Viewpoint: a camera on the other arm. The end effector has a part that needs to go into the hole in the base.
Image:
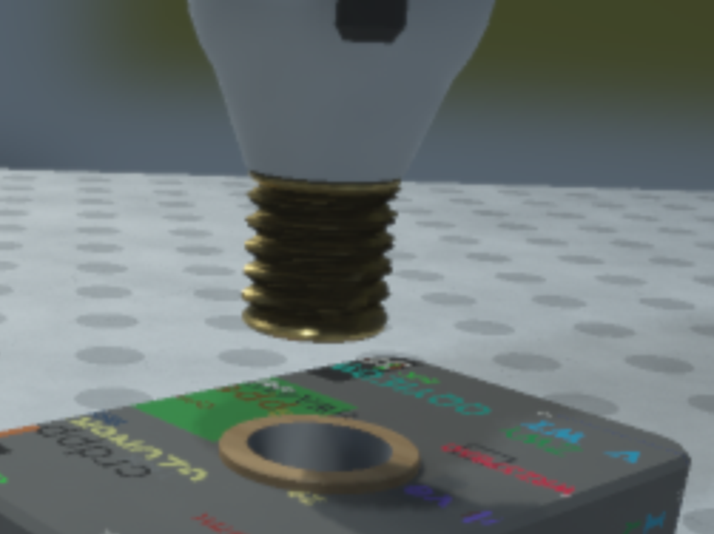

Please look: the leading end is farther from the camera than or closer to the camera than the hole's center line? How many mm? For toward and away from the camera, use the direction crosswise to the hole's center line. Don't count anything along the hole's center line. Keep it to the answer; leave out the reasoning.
6.1 mm closer
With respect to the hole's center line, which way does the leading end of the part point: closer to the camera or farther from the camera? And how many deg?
0.7° farther
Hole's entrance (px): [319, 445]
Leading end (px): [312, 324]
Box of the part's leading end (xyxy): [245, 308, 380, 343]
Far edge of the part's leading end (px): [314, 308]
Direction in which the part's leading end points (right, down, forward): [-0.04, 0.91, 0.41]
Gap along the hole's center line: 24.0 mm
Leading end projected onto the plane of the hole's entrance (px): [302, 455]
